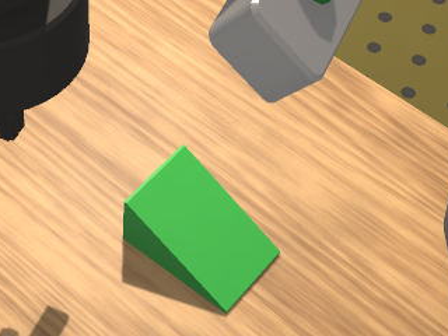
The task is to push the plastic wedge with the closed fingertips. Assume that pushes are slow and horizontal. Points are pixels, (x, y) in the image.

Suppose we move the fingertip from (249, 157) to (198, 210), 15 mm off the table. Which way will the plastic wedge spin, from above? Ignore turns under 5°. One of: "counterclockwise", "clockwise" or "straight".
straight
